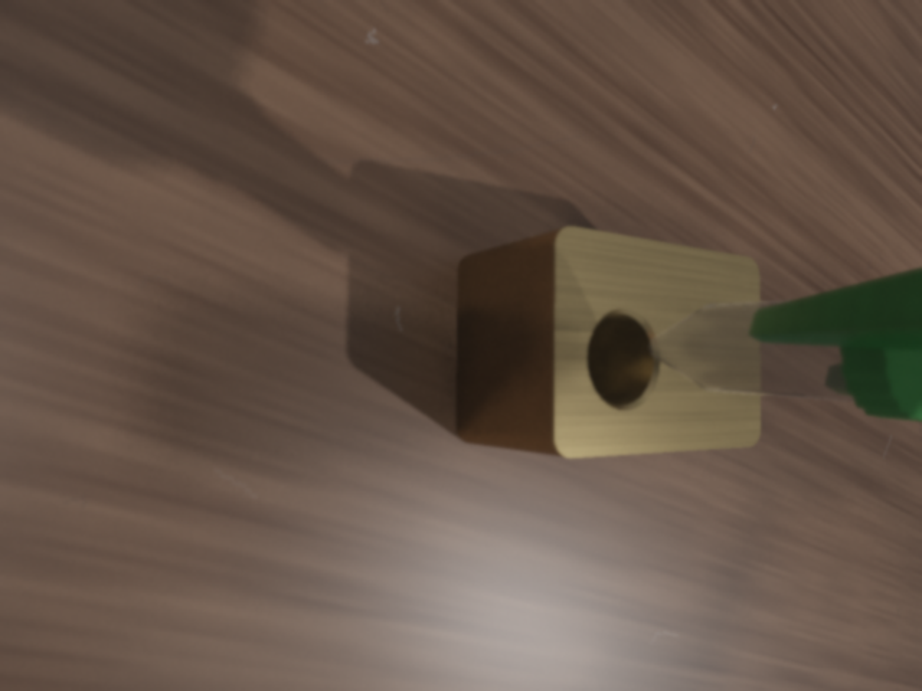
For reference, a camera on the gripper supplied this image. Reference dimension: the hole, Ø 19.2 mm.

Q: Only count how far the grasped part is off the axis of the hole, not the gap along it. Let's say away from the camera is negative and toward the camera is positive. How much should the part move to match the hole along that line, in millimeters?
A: -1.7 mm
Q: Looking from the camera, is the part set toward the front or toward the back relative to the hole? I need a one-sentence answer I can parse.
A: It is set toward the front.
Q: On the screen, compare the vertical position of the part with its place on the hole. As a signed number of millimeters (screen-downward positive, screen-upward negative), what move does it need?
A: +2.2 mm
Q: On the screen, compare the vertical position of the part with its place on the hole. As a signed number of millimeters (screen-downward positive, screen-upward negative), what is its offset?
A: -2.2 mm
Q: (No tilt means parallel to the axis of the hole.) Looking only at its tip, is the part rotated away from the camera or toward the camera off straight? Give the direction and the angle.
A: Away from the camera, 2°
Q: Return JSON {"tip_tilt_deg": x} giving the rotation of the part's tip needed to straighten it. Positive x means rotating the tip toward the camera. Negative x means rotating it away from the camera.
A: {"tip_tilt_deg": 2}
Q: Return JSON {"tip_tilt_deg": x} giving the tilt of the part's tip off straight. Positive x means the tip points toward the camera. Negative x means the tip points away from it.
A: {"tip_tilt_deg": -2}
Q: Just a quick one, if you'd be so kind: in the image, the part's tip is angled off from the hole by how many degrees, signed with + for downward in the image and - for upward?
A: -3°
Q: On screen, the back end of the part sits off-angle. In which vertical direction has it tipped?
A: Down
